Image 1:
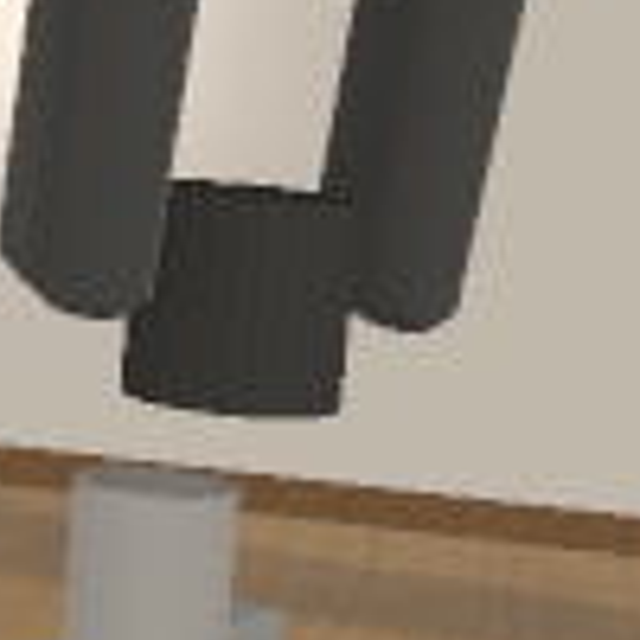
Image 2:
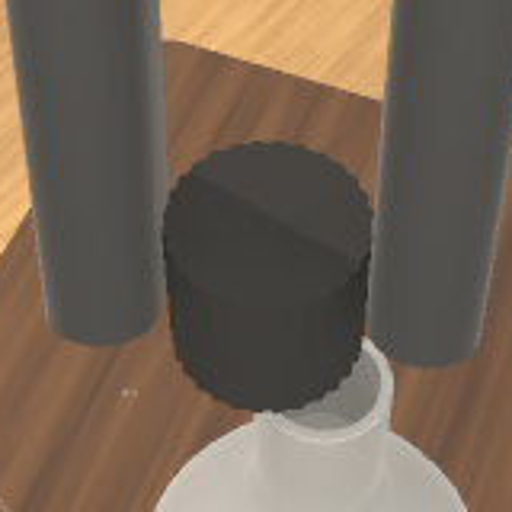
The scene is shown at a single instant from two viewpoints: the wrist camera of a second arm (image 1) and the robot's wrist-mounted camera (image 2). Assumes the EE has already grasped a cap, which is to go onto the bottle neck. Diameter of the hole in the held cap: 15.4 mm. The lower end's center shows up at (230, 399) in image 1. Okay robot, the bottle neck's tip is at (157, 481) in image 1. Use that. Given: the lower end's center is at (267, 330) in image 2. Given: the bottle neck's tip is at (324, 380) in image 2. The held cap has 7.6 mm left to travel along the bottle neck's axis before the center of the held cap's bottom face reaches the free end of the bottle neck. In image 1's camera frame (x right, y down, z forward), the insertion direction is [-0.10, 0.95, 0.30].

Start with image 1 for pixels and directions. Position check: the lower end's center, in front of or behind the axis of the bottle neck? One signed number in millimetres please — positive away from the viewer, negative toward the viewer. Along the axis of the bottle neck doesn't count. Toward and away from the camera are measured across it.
2
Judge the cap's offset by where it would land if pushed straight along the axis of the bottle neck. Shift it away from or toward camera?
Toward
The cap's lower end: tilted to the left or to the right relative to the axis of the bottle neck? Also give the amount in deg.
0 degrees
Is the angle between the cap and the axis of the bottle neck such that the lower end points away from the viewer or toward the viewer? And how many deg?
0 degrees
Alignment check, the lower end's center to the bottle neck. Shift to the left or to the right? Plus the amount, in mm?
Left, 6 mm
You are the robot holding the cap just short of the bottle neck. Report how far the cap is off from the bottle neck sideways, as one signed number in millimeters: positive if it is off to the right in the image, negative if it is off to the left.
+6 mm
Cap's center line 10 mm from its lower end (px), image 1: (240, 285)
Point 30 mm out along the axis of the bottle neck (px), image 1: (185, 135)
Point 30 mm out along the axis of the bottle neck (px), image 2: (335, 204)
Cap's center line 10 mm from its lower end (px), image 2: (268, 273)
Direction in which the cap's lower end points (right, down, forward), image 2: [-0.03, 0.56, 0.83]
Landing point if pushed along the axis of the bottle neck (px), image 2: (267, 370)
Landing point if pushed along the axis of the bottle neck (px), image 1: (222, 483)
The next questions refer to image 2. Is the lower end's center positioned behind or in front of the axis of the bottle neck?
Behind
